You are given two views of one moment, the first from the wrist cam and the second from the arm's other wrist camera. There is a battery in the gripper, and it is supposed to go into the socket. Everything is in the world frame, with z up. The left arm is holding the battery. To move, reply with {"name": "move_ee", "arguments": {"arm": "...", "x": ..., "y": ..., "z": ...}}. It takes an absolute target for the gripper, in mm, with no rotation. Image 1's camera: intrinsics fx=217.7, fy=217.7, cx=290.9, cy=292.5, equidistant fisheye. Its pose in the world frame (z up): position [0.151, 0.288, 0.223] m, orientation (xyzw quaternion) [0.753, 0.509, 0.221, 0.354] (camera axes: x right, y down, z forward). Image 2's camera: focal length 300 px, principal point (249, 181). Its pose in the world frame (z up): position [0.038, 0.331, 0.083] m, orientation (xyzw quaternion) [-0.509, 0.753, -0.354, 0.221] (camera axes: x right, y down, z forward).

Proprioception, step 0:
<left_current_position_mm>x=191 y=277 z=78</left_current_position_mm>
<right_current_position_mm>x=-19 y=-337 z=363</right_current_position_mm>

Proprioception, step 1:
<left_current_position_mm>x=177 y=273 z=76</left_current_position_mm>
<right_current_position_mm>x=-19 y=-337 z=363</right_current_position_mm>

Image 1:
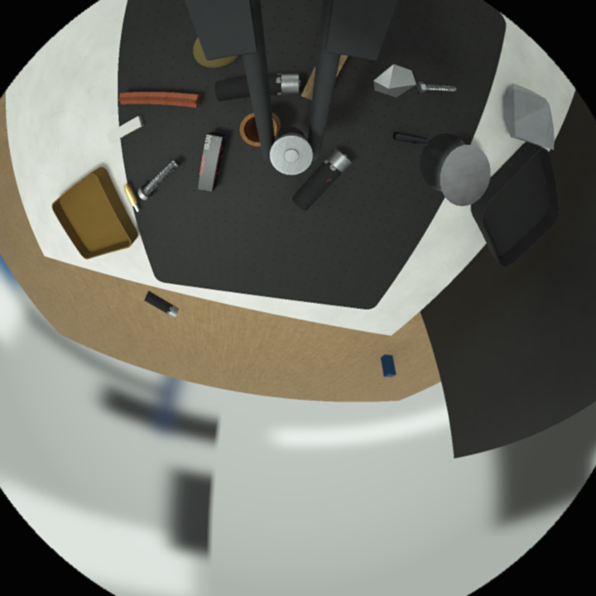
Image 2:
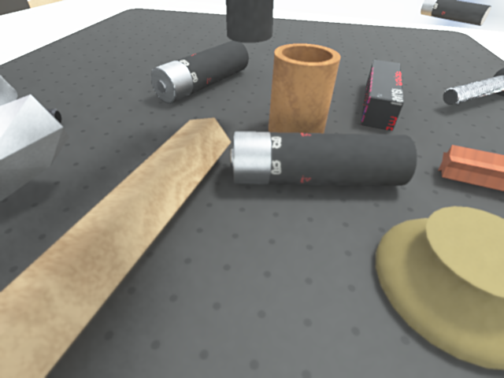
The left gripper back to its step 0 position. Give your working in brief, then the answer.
Now at x=177 y=273 z=76
Move by x=14 y=4 z=2
x: 177 + 14 = 191
y: 273 + 4 = 277
z: 76 + 2 = 78
Answer: {"name": "move_ee", "arguments": {"arm": "left", "x": 191, "y": 277, "z": 78}}
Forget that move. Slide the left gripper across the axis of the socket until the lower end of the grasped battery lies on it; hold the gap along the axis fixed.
{"name": "move_ee", "arguments": {"arm": "left", "x": 159, "y": 252, "z": 76}}
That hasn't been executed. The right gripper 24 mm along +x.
{"name": "move_ee", "arguments": {"arm": "right", "x": 5, "y": -337, "z": 363}}
